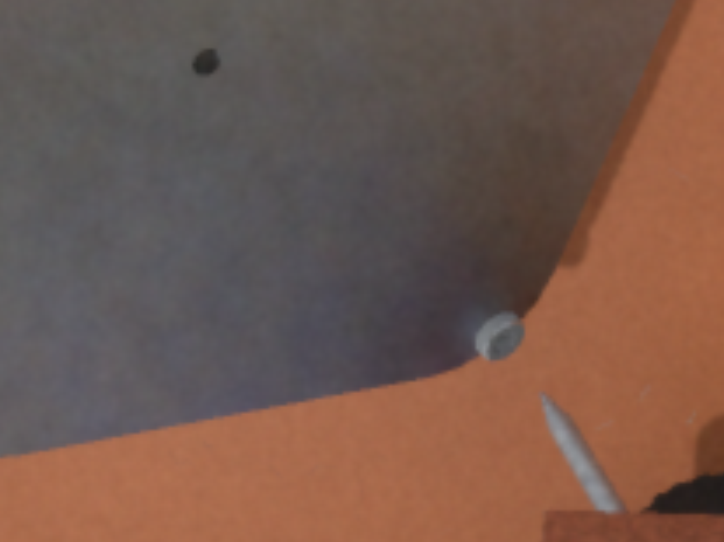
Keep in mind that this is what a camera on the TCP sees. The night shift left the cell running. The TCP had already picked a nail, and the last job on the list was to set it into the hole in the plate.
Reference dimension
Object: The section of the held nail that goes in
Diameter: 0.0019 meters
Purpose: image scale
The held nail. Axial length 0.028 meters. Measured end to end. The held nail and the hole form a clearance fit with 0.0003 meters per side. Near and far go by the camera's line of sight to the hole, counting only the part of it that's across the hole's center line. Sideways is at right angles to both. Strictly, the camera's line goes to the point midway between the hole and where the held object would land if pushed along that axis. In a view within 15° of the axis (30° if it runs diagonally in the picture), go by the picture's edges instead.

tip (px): [541, 392]
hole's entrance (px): [206, 62]
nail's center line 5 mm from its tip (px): [575, 449]
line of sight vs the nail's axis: 67 degrees
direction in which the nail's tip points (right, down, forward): [-0.49, -0.81, 0.31]
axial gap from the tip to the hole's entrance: 41 mm
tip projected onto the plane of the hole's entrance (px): [244, 72]
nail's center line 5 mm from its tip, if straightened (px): [584, 438]

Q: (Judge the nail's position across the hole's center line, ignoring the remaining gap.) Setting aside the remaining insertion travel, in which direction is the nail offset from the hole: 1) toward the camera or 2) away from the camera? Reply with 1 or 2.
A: 2

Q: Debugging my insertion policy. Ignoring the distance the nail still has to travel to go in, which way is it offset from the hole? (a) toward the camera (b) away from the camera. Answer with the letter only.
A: b

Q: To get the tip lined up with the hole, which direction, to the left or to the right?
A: left

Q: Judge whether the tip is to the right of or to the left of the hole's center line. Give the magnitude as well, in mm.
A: 2 mm right

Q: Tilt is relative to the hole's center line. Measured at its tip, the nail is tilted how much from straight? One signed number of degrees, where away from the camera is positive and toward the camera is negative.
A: -6°

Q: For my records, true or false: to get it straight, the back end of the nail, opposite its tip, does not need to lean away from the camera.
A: True
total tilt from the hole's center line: 13 degrees
